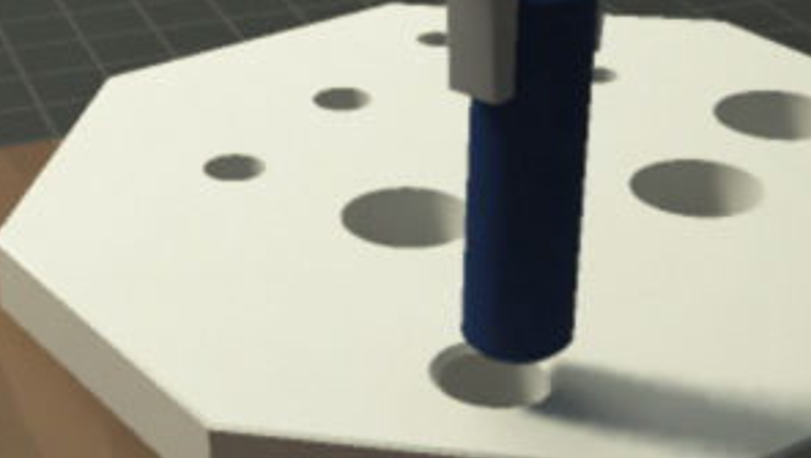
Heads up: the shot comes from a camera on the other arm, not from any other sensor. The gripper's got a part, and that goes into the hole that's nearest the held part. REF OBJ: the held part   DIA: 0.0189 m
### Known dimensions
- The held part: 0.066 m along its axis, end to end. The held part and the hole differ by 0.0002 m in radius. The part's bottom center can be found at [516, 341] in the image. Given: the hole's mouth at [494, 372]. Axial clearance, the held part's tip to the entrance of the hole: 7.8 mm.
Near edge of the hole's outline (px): [492, 402]
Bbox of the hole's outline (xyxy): [438, 343, 551, 402]
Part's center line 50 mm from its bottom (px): [531, 67]
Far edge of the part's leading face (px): [517, 319]
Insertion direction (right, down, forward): [0.04, 0.87, 0.49]
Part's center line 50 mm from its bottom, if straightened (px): [533, 66]
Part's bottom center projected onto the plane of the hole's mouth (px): [514, 380]
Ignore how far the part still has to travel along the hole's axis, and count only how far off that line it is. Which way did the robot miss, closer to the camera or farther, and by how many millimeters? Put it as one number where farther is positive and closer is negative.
-2 mm
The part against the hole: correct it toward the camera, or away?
away
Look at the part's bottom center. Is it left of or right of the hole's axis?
Right
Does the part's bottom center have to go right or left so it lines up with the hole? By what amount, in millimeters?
Left, 3 mm
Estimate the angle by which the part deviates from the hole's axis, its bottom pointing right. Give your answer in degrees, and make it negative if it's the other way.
0
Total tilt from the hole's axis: 0 degrees
